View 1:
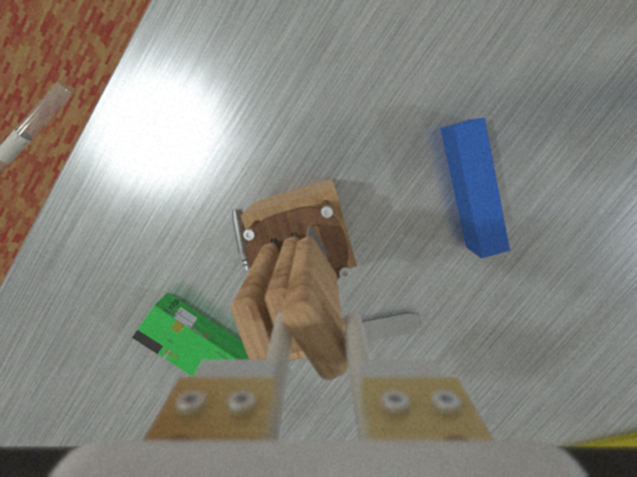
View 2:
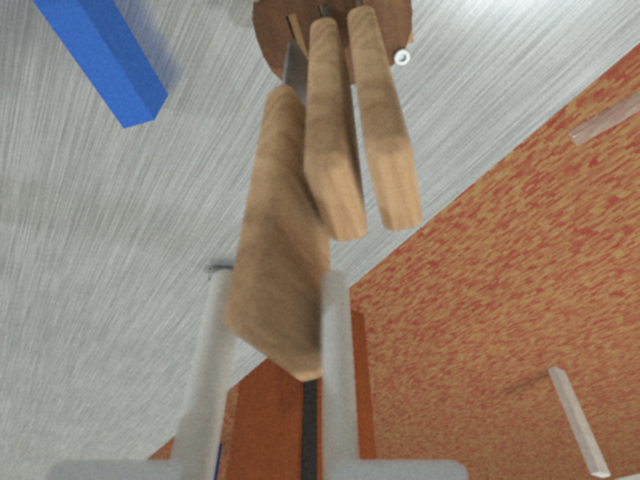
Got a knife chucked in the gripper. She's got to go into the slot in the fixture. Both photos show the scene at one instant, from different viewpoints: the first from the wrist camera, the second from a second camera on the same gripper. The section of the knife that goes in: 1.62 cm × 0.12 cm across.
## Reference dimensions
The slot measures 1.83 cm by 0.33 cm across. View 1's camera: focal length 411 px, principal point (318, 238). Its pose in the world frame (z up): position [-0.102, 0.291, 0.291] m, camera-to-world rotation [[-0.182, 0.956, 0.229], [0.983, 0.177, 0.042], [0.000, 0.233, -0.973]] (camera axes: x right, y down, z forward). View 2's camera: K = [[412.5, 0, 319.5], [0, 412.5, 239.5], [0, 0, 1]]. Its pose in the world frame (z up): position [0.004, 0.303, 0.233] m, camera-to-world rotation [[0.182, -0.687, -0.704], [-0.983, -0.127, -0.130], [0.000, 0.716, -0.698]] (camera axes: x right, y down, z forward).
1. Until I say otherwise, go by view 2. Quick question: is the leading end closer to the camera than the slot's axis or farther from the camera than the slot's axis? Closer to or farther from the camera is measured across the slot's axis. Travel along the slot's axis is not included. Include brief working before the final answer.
View 2: leading end at (303, 53), slot at (299, 42)
View 1: leading end at (317, 235), slot at (319, 242)
Let g be the gap along the axis, d the offset away from view 2's camera, and s the offset to the right in view 2
s ≈ 1.7 mm
In view 2 it looks 3.4 mm out along the axis: 0.35 g + 0.94 d - 0.01 s = 3.4
In view 1 it looks -3.6 mm out along the axis: 0.24 g - 0.96 d - 0.12 s = -3.6
Solving: g = 0.2 mm, d = 3.6 mm
Answer: Farther
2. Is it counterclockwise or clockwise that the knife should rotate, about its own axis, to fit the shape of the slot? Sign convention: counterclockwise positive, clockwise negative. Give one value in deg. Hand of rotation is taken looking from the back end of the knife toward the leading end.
-15
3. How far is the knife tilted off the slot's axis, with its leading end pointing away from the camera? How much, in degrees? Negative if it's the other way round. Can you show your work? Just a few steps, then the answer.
Leading end at (303, 53)
50 mm back along its center line: (297, 128)
If it were straight, that would be at (297, 128)
The difference has a component of 0.0 px closer to the camera
At about 3.31 px/mm, that's 0.0 / 3.31 = 0.0 mm
Its back end leans asin(0.0 / 50) = 0° that way
Answer: 0
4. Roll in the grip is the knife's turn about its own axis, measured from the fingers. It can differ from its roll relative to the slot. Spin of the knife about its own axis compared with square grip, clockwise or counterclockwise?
Counterclockwise
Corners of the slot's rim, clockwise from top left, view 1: (311, 227), (317, 225), (327, 258), (321, 259)
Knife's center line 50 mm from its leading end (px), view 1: (316, 264)
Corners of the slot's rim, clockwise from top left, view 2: (285, 16), (295, 13), (311, 66), (302, 69)
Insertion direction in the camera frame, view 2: [0.00, -0.72, 0.70]
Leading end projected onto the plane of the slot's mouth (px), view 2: (303, 53)
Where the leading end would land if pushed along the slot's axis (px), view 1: (317, 235)
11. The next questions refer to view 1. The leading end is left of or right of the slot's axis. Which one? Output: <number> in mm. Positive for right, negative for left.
-1.3
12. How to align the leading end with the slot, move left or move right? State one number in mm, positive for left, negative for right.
-1.3
